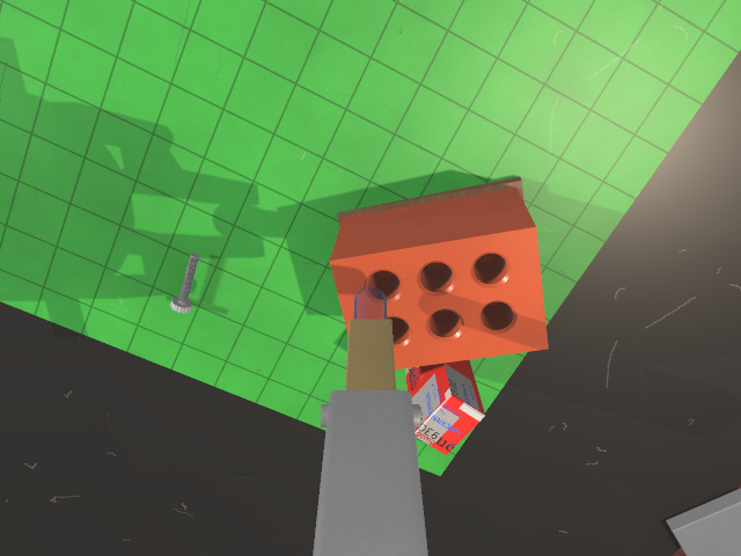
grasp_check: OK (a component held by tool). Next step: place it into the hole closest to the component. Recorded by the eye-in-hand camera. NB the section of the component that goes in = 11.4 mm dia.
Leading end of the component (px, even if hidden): (370, 299)
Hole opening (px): (383, 286)
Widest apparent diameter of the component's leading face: 28 px
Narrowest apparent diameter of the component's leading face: 25 px
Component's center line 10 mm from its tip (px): (370, 313)
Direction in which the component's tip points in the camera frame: [0.00, -0.46, 0.89]
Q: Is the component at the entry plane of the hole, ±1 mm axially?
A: No
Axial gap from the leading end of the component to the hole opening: 12 mm
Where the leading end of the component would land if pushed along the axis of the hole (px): (372, 284)
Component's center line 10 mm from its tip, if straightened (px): (368, 312)
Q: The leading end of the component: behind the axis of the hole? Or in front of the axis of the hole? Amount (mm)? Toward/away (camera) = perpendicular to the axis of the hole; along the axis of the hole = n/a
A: 0 mm
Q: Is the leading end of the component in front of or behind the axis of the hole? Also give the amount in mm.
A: 0 mm
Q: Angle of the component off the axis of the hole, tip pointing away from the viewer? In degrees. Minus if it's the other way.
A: -1
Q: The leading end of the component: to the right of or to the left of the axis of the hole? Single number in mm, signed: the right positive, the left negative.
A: -4
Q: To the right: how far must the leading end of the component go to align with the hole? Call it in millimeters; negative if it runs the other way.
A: 4
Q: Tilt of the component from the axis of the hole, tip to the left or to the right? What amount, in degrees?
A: Left, 4 degrees
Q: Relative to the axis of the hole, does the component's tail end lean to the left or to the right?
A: Right
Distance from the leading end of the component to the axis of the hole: 4 mm
